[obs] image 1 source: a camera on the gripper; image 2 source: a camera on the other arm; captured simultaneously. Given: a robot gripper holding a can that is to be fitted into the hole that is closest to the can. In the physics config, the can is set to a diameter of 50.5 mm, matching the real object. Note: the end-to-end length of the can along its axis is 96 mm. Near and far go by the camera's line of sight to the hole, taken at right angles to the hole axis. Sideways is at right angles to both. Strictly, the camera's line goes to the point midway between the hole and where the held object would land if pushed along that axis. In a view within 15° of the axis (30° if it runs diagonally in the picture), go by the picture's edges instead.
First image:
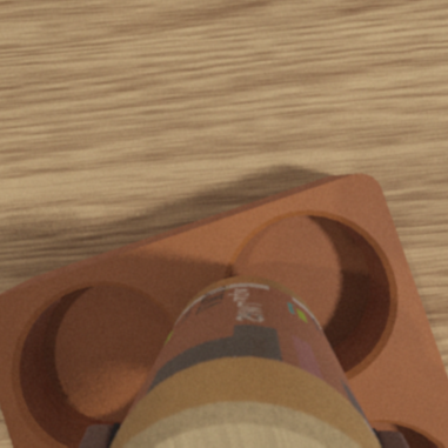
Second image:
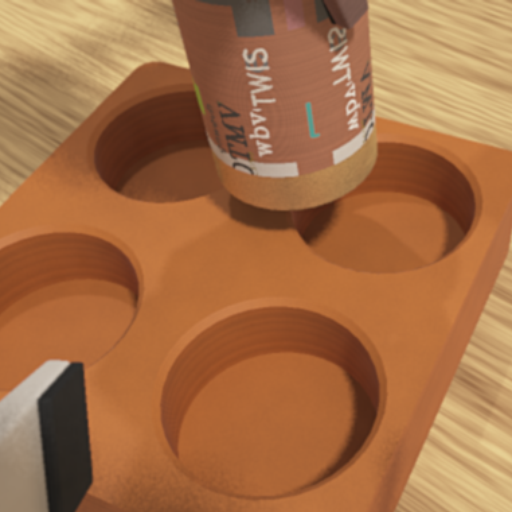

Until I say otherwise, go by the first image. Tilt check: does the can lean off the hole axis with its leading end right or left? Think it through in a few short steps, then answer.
Leading end at (247, 351)
50 mm back along its center line: (246, 427)
If it were straight, that would be at (261, 427)
The difference has a component of 13.3 px left
At about 4.43 px/mm, that's 13.3 / 4.43 = 3.0 mm
Its tail end leans asin(3.0 / 50) = 3° that way, so its leading end points right
Answer: right
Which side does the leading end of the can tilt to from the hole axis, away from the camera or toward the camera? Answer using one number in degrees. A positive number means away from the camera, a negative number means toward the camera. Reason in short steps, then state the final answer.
Leading end at (247, 351)
50 mm back along its center line: (246, 427)
If it were straight, that would be at (261, 427)
The difference has a component of 6.1 px toward the camera
At about 4.48 px/mm, that's 6.1 / 4.48 = 1.4 mm
Its tail end leans asin(1.4 / 50) = 2° that way, so its leading end points away from the camera
Answer: 2
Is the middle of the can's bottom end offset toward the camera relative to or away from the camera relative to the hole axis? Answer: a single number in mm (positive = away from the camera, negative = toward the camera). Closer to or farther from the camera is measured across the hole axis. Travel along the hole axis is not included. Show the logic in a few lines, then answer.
The first image: leading end at (247, 351), hole at (309, 298)
The second image: leading end at (297, 159), hole at (382, 198)
Let g be the gap along the axis, d the offset away from the first image's camera, and s the offset to the right in the first image
s ≈ -26.9 mm
In the first image it looks 0.2 mm out along the axis: 0.29 g + 0.93 d + 0.24 s = 0.2
In the second image it looks 12.2 mm out along the axis: 0.72 g - 0.67 d - 0.21 s = 12.2
Solving: g = 12.2 mm, d = 3.3 mm
Answer: 3.3
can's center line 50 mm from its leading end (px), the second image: (272, 11)
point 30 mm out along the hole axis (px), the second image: (382, 123)
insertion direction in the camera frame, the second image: [0.05, 0.61, 0.79]
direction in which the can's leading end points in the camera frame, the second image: [0.10, 0.64, 0.76]
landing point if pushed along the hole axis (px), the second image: (300, 188)
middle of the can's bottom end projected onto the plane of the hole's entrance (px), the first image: (245, 339)
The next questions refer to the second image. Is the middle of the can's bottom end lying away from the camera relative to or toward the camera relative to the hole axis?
away
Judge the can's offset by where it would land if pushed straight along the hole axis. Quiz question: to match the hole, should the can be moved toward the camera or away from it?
Toward it
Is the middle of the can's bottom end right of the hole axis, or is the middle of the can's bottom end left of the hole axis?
left
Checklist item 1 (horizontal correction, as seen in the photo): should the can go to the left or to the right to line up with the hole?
Right
